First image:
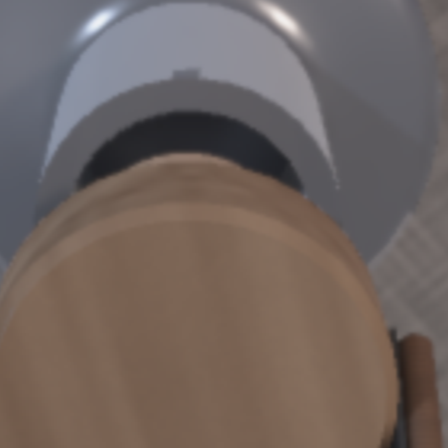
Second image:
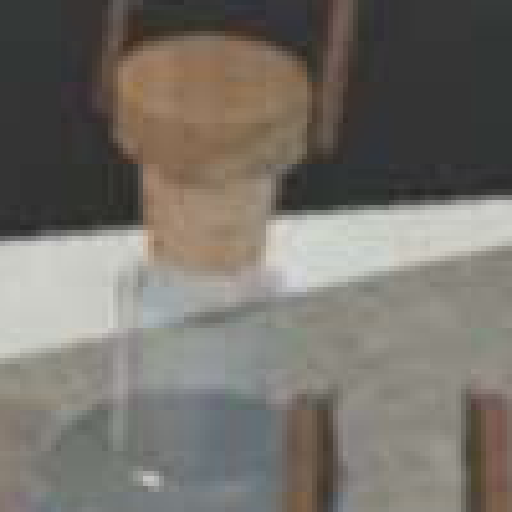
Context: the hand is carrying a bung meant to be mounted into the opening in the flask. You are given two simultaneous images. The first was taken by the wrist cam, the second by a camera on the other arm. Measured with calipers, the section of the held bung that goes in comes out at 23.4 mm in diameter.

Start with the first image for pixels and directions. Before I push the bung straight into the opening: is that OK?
Yes. It's lined up and straight, so guide it straight in.
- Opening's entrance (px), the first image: (187, 228)
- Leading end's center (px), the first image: (185, 258)
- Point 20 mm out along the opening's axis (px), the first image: (188, 304)
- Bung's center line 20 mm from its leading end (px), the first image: (186, 341)
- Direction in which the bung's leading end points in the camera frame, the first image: [0.04, -0.40, 0.92]
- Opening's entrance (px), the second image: (203, 287)
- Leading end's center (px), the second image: (207, 247)
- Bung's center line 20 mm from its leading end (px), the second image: (211, 144)
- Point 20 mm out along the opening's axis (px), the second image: (208, 187)
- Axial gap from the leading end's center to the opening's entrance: 8.2 mm
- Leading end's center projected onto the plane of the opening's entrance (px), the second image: (204, 287)
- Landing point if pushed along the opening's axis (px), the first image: (185, 228)
